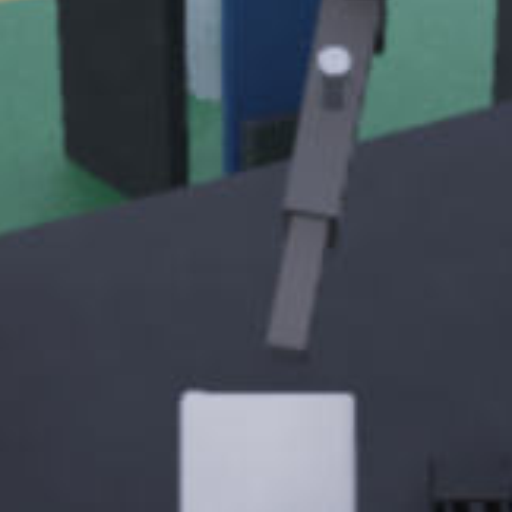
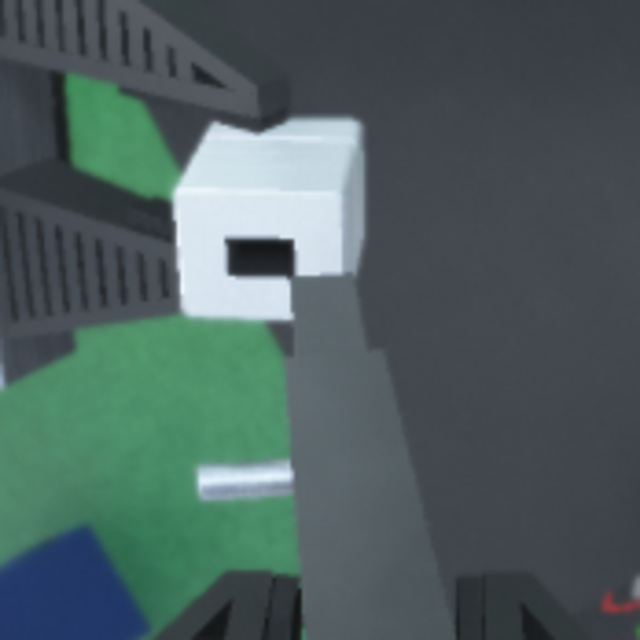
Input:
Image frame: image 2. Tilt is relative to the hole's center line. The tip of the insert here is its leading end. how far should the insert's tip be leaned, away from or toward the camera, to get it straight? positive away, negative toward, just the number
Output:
+6.4°
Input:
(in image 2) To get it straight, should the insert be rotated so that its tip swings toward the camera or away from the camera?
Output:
Away from the camera
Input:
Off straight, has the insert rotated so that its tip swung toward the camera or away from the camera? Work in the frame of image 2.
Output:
Toward the camera
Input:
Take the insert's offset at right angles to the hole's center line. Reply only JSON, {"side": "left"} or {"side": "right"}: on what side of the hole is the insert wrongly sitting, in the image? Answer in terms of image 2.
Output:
{"side": "right"}
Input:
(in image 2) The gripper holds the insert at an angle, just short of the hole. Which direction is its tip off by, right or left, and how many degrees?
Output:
Left, 13.5 degrees
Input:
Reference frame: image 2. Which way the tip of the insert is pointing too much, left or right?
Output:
It points too much to the left.
